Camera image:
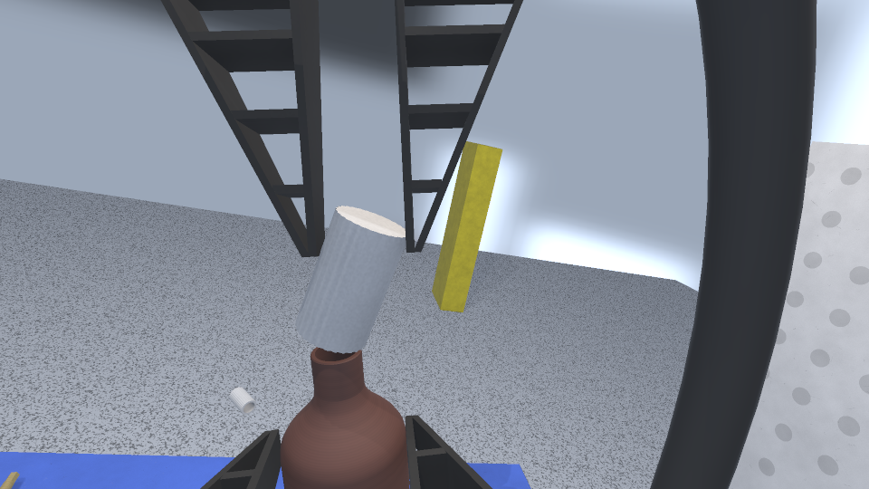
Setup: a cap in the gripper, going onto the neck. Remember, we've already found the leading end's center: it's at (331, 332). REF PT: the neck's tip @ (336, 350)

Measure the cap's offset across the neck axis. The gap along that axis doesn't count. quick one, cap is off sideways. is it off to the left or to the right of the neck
to the left

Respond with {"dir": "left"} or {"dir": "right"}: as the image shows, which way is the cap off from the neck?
{"dir": "left"}

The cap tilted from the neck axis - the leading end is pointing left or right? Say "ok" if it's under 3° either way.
left

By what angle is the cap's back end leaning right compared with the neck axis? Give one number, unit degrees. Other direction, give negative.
23
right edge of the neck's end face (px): (361, 346)
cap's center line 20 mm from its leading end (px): (357, 264)
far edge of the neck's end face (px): (335, 339)
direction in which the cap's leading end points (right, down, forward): [-0.37, 0.90, 0.22]
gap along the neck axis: 5.5 mm
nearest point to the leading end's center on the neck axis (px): (334, 331)
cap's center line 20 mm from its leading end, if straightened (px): (324, 258)
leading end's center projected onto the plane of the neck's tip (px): (333, 351)
